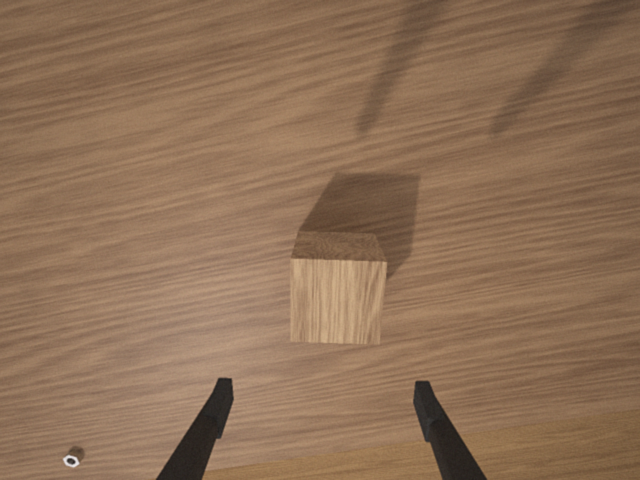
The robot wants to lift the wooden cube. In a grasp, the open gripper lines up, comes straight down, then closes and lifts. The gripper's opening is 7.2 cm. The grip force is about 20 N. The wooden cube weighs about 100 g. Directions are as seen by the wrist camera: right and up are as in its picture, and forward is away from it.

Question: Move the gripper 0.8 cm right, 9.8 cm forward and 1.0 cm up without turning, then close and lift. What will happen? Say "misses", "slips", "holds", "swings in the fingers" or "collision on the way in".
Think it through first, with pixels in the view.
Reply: Open fingertips: (281, 312) and (386, 313)
Their height above the table: 2.9 cm
Way in: clear.
The fingers overlap it by 2.6 cm from their tips.
Width at the pads: 5.4 cm
Once gripped, the pads press on it head-on.
Weight: about 100 g
Center of mass: (335, 283), 2.2 cm horizontally from the middle of where it's gripped
The pads can hold that.
Answer: holds
